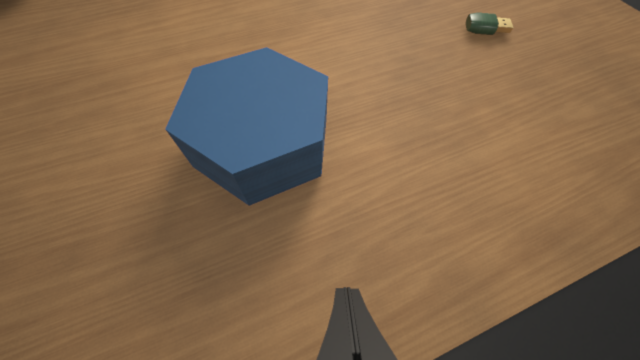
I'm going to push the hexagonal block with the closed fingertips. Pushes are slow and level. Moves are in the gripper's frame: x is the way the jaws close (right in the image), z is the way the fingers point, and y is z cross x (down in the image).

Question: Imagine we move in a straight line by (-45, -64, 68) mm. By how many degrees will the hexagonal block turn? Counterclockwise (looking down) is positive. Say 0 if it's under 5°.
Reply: 0

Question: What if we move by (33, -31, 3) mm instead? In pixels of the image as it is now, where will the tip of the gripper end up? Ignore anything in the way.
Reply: (447, 222)
